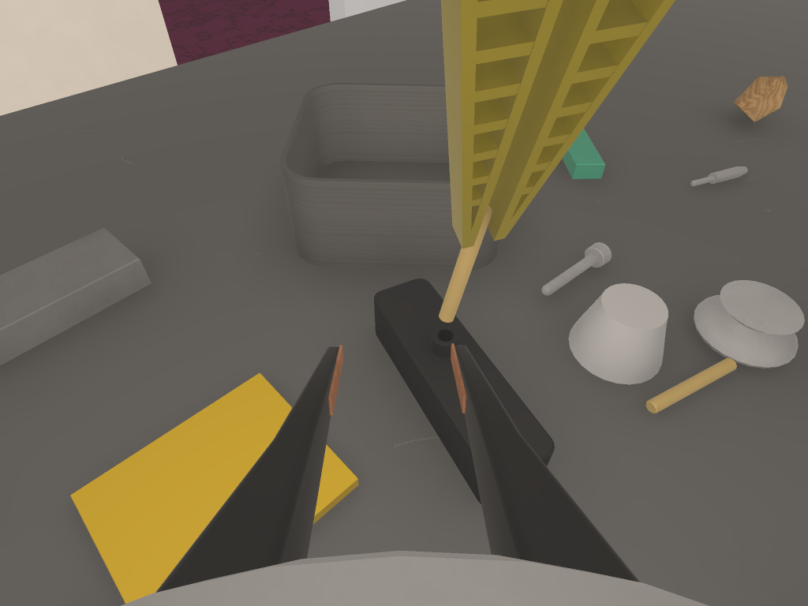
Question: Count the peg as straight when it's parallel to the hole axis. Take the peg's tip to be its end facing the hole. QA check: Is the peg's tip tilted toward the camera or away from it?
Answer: The tip is tilted 4.2° toward the camera.
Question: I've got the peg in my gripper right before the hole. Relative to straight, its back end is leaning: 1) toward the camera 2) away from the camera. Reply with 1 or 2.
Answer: 2
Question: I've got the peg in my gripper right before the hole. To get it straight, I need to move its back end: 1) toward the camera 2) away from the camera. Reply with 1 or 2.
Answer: 1
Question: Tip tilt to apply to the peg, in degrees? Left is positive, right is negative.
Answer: -9.9°
